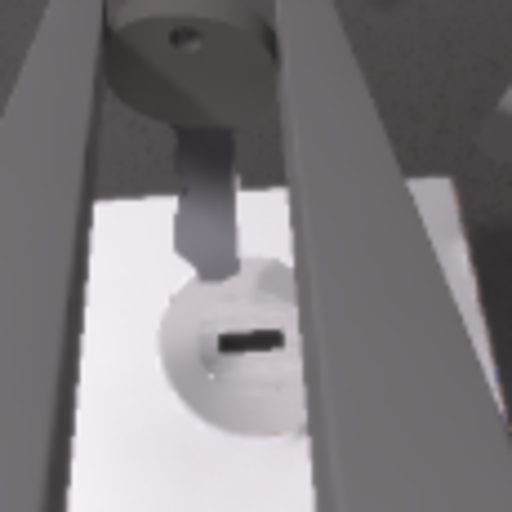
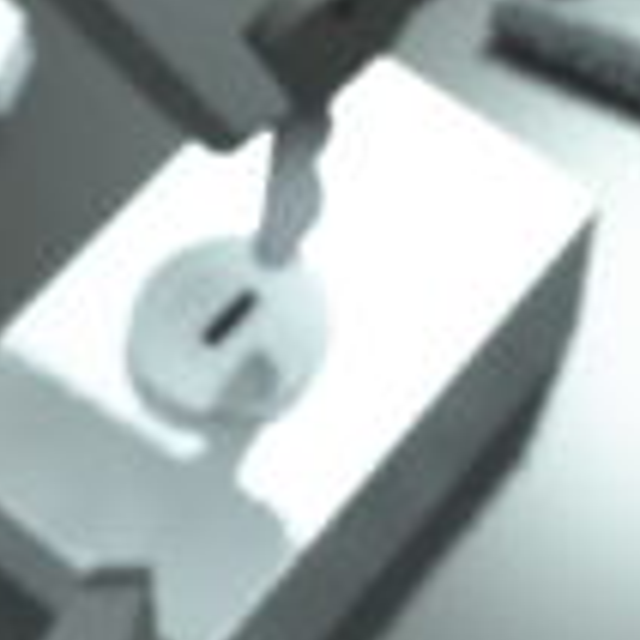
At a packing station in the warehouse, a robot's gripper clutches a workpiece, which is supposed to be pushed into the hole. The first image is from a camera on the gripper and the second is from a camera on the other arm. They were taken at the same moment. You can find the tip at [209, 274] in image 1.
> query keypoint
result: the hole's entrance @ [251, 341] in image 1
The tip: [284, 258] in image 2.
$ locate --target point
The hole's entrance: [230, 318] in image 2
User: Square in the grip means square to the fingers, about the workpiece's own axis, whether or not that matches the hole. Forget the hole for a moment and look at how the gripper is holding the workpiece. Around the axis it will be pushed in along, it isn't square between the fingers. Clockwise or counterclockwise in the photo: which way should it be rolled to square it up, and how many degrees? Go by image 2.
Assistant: counterclockwise, 7 degrees
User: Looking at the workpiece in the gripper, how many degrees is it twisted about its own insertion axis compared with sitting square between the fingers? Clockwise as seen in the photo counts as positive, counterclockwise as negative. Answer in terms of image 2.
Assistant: 7°
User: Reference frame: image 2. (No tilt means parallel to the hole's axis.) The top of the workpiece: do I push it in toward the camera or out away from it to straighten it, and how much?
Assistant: Out away from the camera, 2 degrees
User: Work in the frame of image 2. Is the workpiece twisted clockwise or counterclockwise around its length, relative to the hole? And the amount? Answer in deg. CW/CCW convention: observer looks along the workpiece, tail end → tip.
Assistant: Clockwise, 13°
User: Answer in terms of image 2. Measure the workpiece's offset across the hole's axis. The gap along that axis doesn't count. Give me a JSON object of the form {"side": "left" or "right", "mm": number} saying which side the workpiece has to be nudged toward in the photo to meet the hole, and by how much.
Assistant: {"side": "left", "mm": 7}
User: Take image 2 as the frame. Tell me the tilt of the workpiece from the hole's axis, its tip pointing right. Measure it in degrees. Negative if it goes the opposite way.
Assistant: -8
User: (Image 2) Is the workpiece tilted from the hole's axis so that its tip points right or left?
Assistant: Left
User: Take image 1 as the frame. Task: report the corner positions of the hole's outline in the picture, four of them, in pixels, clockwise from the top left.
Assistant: [217, 333], [283, 328], [286, 349], [219, 355]
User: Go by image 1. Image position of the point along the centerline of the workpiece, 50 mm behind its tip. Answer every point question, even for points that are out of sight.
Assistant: [188, 24]
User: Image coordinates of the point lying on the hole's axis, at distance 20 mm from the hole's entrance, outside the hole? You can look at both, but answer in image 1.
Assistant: [261, 272]
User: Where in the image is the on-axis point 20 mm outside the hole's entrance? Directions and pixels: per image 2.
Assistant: [216, 233]
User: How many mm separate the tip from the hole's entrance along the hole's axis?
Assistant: 11 mm
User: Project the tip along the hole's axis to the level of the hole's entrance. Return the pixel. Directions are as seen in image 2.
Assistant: [289, 305]
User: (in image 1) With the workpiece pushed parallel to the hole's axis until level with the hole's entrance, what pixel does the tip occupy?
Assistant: [205, 313]
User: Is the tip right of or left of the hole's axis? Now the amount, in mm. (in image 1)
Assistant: Left, 7 mm
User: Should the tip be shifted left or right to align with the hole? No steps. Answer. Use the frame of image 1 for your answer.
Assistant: Right
